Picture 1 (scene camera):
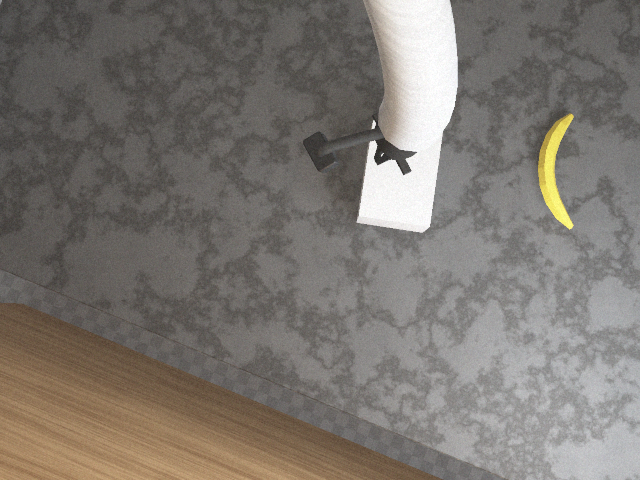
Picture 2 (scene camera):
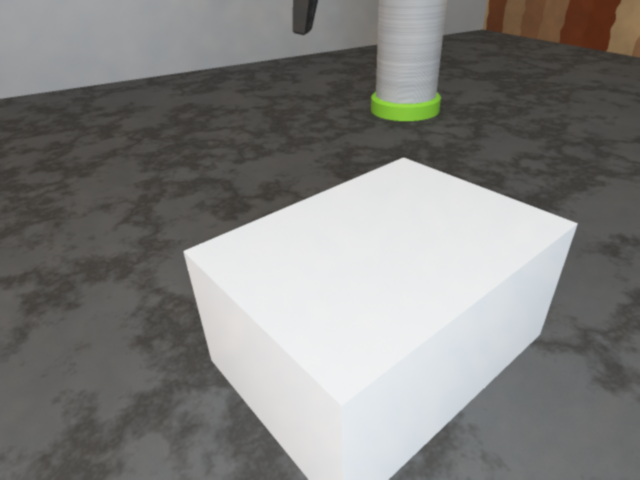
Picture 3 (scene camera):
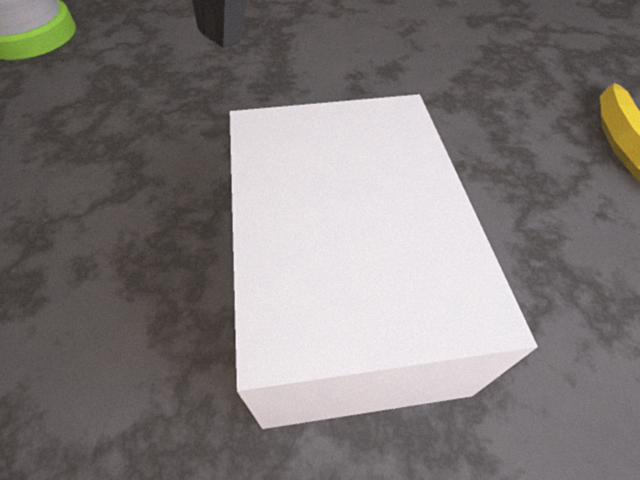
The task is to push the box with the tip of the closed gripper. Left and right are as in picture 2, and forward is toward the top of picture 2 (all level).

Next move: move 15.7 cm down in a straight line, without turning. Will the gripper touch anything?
Yes
